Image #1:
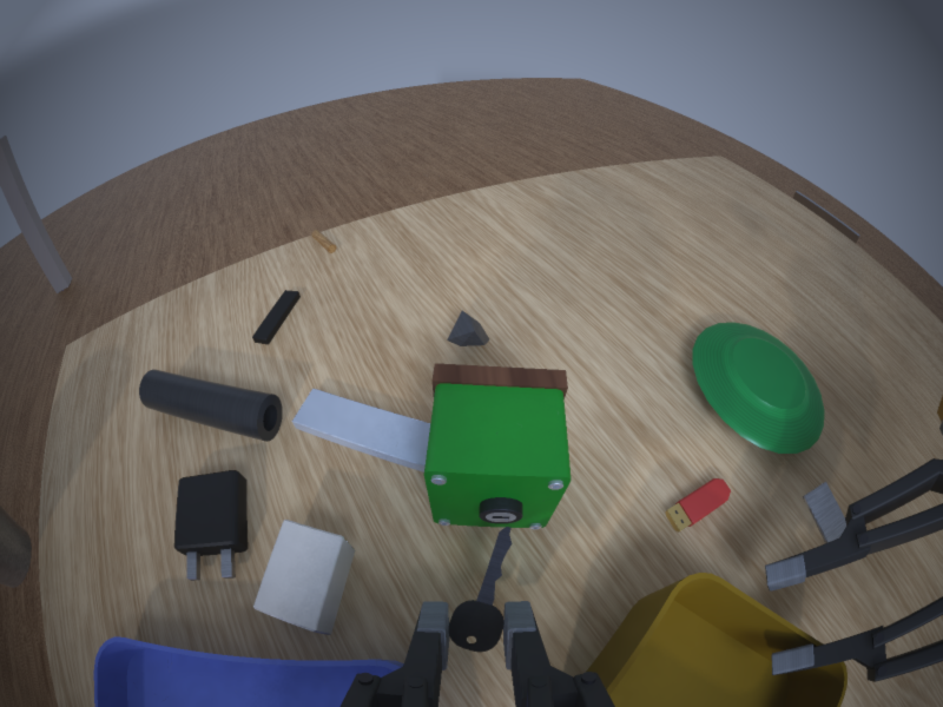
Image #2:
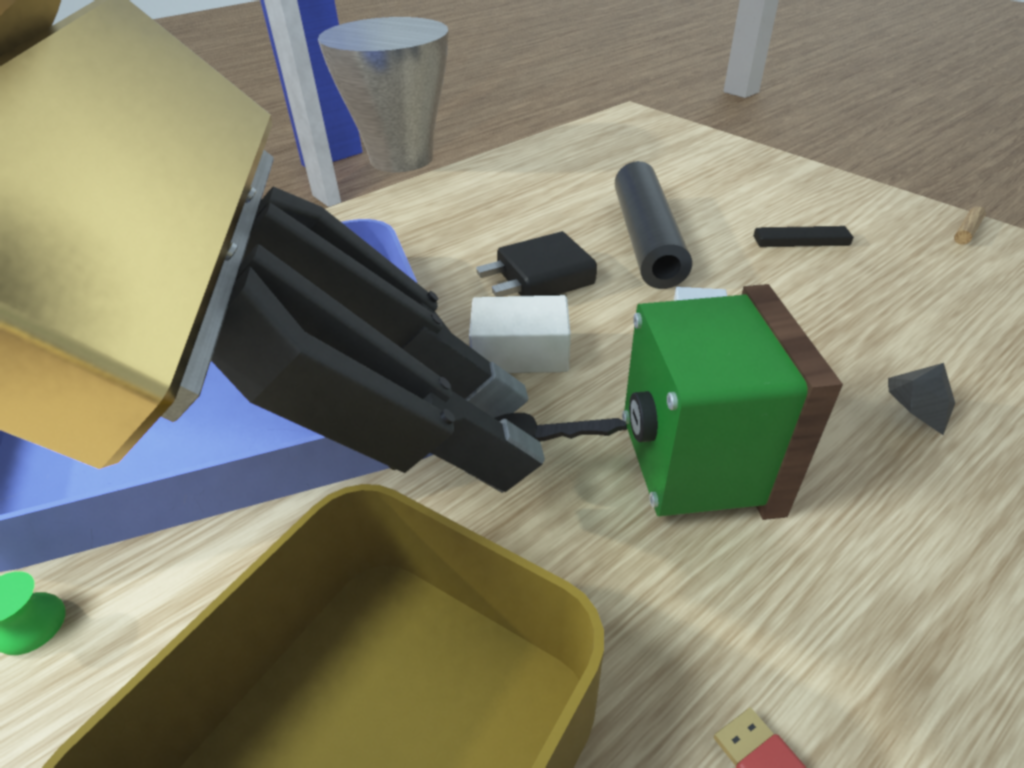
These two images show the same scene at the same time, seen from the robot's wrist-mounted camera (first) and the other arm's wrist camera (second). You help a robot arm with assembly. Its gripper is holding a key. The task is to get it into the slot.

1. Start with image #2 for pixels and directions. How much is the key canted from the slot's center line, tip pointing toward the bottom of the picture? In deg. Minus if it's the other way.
0.7
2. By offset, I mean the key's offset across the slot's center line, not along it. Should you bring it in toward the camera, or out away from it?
Out away from it
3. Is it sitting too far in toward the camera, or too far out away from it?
Too far in toward the camera
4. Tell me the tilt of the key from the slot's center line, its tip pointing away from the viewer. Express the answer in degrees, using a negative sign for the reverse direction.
-20.6
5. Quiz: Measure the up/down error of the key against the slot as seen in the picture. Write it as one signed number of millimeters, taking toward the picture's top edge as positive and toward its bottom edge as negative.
-3 mm
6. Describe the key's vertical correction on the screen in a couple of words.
Move it up
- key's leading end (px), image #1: (508, 527)
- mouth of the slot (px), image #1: (500, 517)
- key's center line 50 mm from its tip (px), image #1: (471, 639)
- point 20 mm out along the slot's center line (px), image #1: (499, 563)
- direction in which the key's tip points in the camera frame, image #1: [0.31, -0.85, 0.43]
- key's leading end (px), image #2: (626, 425)
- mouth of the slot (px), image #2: (635, 417)
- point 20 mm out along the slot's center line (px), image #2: (581, 422)
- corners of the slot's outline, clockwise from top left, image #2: (633, 407), (638, 421), (637, 427), (632, 413)
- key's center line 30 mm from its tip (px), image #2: (545, 432)
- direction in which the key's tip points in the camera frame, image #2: [0.95, -0.10, -0.29]
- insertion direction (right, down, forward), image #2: [0.99, -0.09, 0.06]
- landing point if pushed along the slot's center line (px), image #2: (637, 424)
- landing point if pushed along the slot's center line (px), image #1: (509, 517)
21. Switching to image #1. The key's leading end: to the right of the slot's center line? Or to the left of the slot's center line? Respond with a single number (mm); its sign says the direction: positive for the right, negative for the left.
3
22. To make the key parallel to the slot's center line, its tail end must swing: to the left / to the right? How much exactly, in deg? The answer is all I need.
right, 15.8°
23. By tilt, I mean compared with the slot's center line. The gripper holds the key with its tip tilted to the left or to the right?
The tip is tilted to the right.
